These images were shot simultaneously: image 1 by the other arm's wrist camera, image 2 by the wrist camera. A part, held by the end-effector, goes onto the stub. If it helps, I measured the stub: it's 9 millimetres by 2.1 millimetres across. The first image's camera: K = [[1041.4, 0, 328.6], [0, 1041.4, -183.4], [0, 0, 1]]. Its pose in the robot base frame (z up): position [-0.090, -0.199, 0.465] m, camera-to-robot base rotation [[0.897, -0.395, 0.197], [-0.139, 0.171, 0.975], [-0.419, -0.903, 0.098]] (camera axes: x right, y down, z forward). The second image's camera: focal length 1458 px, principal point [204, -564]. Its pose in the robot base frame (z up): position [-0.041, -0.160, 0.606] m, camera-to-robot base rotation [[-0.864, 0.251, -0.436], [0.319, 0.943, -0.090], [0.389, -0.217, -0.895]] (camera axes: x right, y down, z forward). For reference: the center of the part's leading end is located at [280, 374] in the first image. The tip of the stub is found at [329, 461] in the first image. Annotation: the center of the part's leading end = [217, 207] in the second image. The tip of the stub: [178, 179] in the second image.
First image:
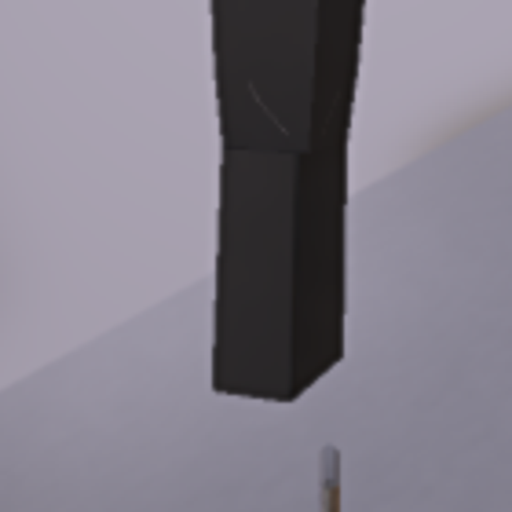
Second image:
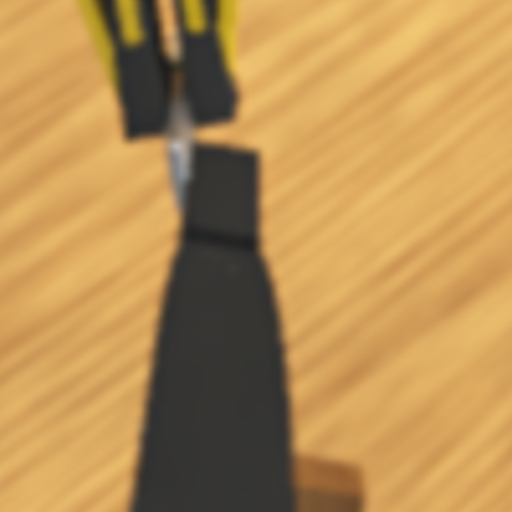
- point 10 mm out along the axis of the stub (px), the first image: [329, 352]
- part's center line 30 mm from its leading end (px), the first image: [289, 69]
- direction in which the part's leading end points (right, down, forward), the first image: [-0.02, 0.98, -0.20]
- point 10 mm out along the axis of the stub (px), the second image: [175, 214]
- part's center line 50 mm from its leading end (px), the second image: [205, 475]
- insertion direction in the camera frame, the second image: [0.01, 0.09, 1.00]
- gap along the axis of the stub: 0.8 cm
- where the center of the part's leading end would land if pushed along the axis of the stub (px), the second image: [217, 181]
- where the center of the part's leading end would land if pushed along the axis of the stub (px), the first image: [280, 456]

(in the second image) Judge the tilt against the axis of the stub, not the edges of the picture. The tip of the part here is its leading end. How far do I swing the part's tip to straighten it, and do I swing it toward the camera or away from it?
2°, away from the camera

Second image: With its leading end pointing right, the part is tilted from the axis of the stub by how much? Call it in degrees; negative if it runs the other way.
+1

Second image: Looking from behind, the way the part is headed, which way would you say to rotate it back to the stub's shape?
Counterclockwise.
